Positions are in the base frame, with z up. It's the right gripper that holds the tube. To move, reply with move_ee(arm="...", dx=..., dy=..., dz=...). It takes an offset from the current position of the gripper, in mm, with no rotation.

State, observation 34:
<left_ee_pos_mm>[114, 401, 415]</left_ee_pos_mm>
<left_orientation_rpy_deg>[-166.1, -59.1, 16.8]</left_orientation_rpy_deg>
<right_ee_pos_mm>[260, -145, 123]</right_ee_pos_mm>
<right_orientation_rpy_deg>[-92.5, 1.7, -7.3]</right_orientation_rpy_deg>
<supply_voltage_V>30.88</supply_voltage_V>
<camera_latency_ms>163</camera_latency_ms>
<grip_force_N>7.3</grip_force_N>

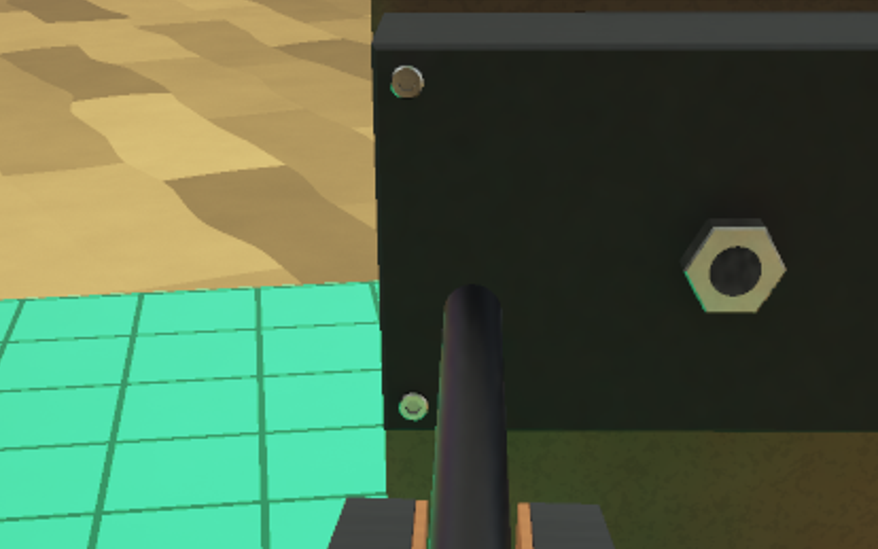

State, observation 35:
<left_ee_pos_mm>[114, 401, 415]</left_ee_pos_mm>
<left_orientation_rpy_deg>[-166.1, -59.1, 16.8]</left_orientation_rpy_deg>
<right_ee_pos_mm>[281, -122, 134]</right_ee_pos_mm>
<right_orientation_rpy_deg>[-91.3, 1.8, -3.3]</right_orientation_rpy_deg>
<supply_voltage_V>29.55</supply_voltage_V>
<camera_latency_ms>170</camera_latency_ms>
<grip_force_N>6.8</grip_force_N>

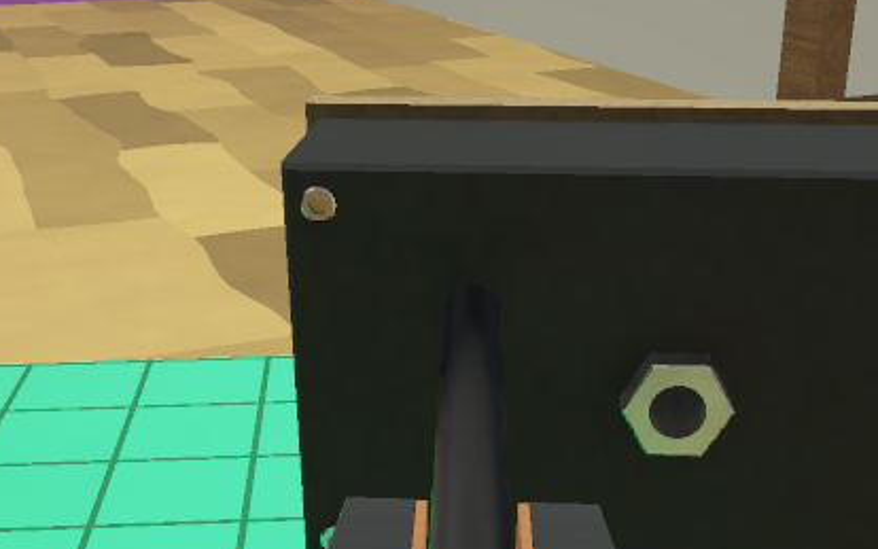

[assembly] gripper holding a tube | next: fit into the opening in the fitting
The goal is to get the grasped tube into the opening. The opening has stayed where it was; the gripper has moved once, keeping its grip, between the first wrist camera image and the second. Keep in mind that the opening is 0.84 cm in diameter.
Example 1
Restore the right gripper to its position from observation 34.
move_ee(arm="right", dx=-21, dy=-23, dz=-11)

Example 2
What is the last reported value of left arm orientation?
[-166.1, -59.1, 16.8]
